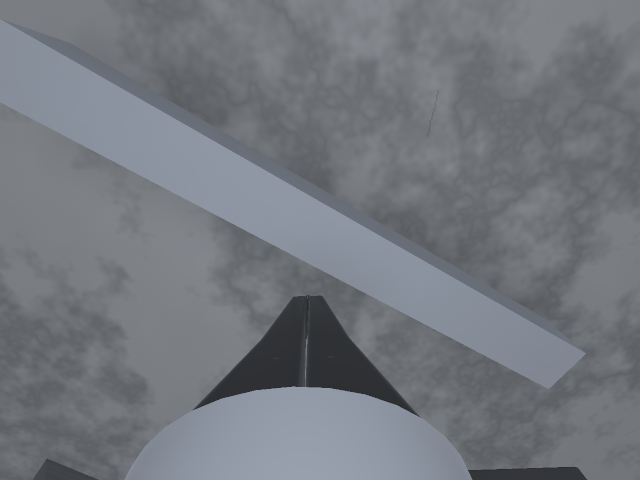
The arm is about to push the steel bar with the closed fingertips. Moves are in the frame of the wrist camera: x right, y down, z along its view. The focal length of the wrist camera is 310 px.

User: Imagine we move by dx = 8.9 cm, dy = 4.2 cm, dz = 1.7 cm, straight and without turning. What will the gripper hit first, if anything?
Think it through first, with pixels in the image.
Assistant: Path of the gripper's tip: (308, 301) to (472, 373)
Height above the table: 1.7 cm to 1.8 cm
Nothing is in the way.
Answer: Nothing
